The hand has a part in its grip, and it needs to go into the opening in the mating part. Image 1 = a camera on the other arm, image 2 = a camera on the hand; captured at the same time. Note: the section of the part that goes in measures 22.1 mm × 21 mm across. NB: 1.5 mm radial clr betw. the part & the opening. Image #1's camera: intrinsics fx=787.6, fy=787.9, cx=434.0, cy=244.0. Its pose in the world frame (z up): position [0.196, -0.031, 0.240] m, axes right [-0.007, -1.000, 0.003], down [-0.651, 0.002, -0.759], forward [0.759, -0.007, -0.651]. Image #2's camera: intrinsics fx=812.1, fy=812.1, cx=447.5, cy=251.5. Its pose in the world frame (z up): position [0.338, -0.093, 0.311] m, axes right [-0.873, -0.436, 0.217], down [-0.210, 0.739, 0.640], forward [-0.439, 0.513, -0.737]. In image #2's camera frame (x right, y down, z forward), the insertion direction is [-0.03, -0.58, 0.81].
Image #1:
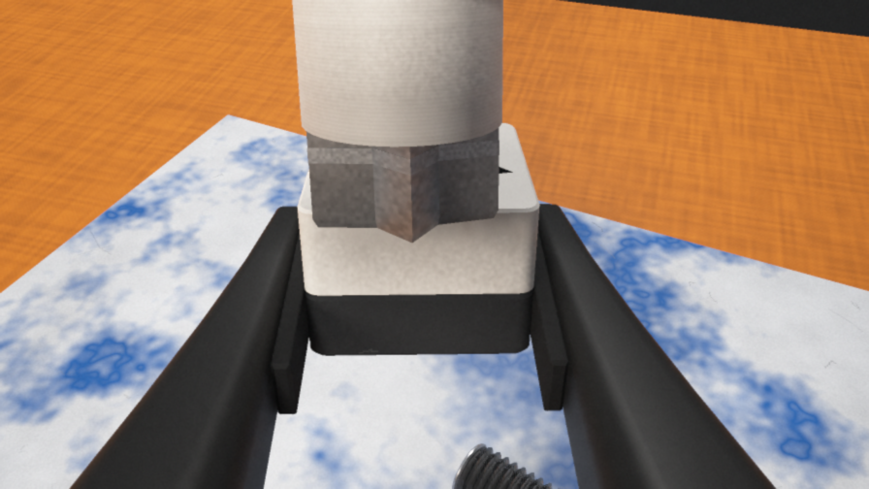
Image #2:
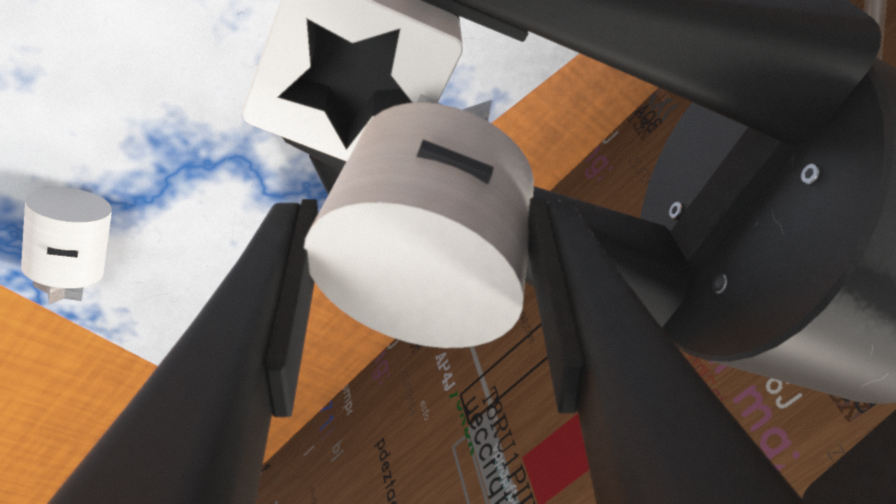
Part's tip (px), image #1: (404, 214)
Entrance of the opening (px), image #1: (418, 161)
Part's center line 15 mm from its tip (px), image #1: (400, 91)
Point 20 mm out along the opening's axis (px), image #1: (417, 26)
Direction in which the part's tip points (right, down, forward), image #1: [0.02, 0.95, 0.32]
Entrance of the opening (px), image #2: (350, 83)
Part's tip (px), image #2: (454, 140)
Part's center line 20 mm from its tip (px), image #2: (440, 187)
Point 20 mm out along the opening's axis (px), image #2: (342, 131)
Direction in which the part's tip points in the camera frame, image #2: [0.13, -0.53, 0.84]
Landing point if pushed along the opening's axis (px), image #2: (454, 134)
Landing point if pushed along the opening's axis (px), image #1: (404, 231)

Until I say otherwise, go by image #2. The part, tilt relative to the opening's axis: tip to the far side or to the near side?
Far side

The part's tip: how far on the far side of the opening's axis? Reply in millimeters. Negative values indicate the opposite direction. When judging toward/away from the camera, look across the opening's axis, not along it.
+10

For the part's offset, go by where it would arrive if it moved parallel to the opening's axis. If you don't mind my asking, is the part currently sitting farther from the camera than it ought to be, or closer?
farther

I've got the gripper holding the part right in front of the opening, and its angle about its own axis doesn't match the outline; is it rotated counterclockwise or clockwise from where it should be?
It's rotated 5° counterclockwise from where it should be.

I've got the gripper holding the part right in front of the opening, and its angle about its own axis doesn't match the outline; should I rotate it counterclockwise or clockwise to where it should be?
Rotate it 5° clockwise.

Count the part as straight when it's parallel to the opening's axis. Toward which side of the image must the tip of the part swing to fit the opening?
Left

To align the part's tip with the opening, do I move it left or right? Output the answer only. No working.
Left

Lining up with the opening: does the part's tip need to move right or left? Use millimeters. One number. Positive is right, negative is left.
-21

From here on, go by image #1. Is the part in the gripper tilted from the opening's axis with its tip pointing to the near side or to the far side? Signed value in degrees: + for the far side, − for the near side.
-10

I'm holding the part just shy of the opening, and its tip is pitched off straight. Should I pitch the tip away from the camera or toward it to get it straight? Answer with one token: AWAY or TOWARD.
AWAY
